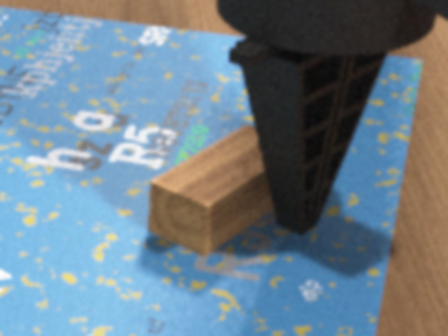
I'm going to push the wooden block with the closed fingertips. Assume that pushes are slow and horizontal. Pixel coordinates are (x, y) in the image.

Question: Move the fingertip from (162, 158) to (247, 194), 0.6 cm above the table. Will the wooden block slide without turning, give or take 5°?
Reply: No.
